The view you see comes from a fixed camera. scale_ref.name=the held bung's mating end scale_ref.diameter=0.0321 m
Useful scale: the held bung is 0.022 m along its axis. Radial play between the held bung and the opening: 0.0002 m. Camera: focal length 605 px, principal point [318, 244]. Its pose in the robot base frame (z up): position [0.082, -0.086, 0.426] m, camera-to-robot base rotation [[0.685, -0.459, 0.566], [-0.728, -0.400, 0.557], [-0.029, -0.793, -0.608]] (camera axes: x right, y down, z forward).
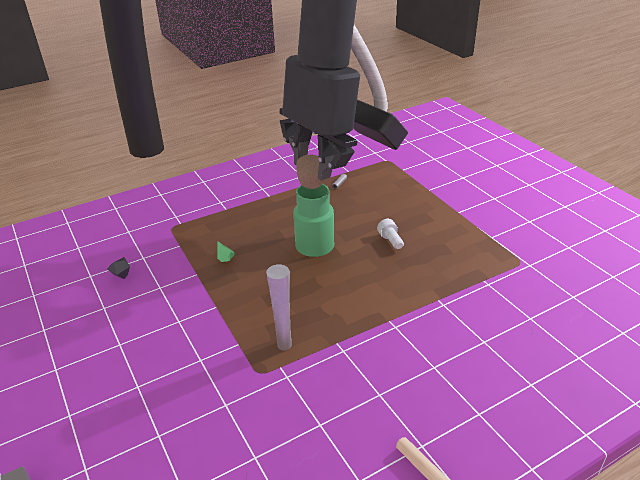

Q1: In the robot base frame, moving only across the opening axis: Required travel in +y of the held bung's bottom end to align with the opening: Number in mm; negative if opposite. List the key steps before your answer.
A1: Move right ≈ 1.6 mm, along [0.71, -0.71, 0.00]
Move away from the camera ≈ 1.3 mm, along [0.71, 0.71, 0.00]
y: 1.6 × -0.71 + 1.3 × 0.71 = -0.2 mm
Final answer: -0.2
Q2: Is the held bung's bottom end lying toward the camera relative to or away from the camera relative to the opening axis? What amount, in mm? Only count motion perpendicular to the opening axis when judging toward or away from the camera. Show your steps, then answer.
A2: Bottom at [310, 181], opening at [312, 190]
Gap along the axis ≈ 12.9 mm
Pushed straight in, it lands at [311, 191]
Its miss has a component of 0.6 px toward the camera
Scale that way ≈ 0.5 px/mm
Offset = 0.6 / 0.5 = 1.2 mm
Final answer: 1.2 mm toward
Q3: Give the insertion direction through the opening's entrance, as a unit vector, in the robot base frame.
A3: [0.00, 0.00, -1.00]
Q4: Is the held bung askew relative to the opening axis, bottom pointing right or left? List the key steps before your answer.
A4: Bottom at [310, 181]
20 mm back along its center line: [312, 166]
If it were straight, that would be at [310, 164]
The difference has a component of 2.3 px right
At about 0.95 px/mm, that's 2.3 / 0.95 = 2.4 mm
Its top leans asin(2.4 / 20) = 7° that way, so its bottom points left
Final answer: left
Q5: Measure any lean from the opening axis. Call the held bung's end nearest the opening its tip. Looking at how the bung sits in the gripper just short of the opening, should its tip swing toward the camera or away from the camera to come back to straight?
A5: Its tip should swing 9° toward the camera.
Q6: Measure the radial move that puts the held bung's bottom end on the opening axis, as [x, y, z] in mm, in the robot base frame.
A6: [2.0, -0.2, 0.0]
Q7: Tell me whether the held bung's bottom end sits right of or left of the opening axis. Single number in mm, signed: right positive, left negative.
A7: -1.6
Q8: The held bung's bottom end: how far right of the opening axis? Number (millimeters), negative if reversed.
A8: -1.6
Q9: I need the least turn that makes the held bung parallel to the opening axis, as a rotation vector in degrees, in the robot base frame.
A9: [-11, 1, 0]
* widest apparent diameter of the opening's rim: 30 px
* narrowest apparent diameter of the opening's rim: 16 px
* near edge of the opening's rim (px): [313, 198]
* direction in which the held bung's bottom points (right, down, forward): [-0.10, 0.69, 0.71]
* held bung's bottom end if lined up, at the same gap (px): [312, 180]
